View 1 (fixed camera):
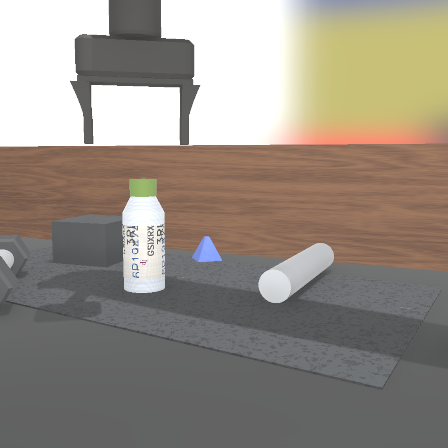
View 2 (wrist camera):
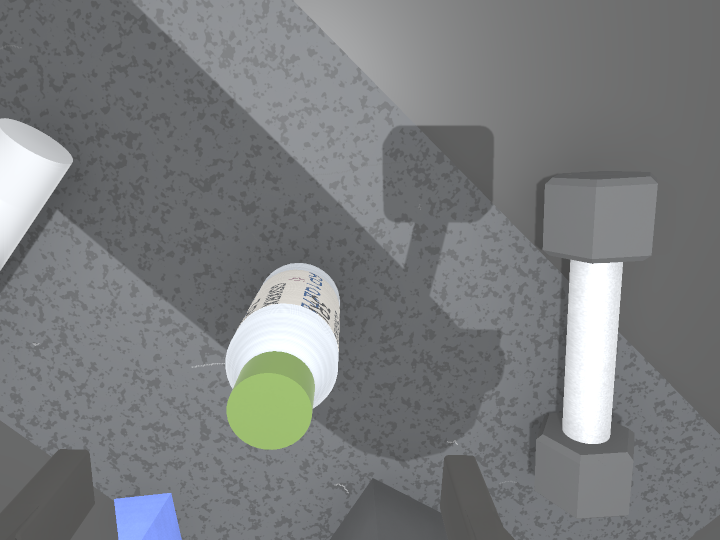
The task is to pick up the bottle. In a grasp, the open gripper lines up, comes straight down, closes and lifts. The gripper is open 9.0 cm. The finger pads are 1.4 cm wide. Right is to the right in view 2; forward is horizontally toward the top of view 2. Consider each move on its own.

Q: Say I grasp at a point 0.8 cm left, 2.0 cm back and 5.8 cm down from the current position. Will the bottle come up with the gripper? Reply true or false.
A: false

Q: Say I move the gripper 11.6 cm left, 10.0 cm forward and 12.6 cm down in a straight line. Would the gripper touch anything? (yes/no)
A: no

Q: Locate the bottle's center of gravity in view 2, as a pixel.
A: [289, 337]

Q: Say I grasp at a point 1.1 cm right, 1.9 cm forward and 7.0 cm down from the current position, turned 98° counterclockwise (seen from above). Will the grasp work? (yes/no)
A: no

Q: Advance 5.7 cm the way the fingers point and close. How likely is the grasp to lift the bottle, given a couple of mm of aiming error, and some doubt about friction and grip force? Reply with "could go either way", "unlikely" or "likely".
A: likely

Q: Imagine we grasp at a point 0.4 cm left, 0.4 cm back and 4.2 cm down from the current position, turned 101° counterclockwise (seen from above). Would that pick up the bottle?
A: Yes.

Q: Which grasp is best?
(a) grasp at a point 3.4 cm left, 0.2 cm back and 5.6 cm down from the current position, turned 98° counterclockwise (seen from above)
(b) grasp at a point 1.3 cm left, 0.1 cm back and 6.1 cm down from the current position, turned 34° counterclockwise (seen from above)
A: (b)

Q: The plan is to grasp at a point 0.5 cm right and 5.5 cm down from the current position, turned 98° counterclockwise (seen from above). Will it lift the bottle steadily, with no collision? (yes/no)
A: yes

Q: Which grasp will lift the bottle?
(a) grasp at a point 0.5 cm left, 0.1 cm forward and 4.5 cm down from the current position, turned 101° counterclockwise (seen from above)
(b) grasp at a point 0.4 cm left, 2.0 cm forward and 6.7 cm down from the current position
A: (a)

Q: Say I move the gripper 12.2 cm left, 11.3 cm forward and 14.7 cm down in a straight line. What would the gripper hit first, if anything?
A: Nothing
